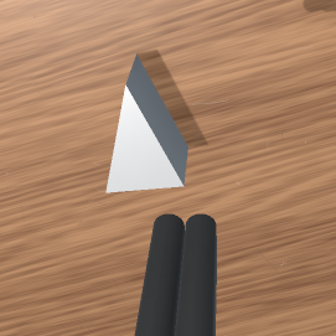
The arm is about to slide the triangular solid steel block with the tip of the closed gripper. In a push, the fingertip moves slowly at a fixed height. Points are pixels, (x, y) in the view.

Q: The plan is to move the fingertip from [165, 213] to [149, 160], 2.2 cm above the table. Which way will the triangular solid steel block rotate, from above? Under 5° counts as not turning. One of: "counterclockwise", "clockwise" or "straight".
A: straight
